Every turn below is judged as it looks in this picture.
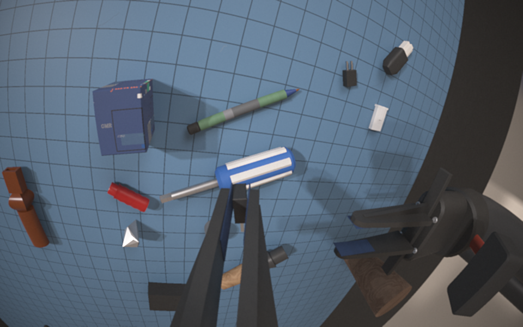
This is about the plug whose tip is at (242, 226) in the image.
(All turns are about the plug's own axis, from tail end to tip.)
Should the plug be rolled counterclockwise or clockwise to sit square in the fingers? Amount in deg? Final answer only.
7 degrees clockwise
